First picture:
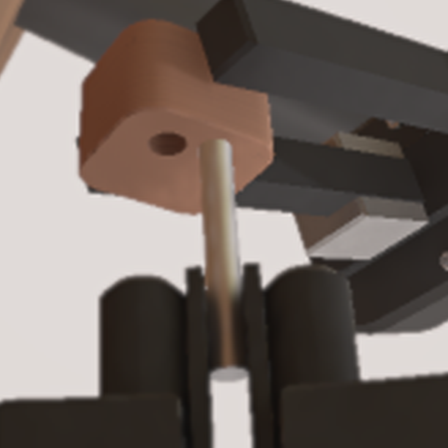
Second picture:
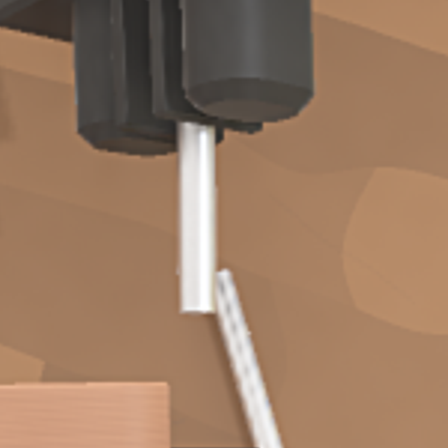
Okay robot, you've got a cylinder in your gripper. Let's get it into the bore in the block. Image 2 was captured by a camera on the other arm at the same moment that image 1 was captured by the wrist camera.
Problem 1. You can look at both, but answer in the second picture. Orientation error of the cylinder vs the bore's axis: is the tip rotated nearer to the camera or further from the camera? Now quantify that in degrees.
1° nearer
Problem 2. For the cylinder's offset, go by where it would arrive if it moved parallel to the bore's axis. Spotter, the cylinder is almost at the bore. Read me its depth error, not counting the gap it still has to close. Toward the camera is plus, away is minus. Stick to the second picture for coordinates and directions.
-1 mm
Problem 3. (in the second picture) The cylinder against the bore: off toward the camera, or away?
away
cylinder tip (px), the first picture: (214, 148)
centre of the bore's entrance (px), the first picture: (167, 144)
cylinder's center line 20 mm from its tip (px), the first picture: (222, 264)
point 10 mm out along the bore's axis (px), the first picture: (168, 195)
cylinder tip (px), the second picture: (197, 312)
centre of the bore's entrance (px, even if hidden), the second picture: (95, 386)
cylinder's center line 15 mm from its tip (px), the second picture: (196, 198)
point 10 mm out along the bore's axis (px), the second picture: (93, 310)
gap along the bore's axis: 9 mm
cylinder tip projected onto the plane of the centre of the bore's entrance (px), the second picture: (199, 384)
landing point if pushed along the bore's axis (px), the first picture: (211, 99)
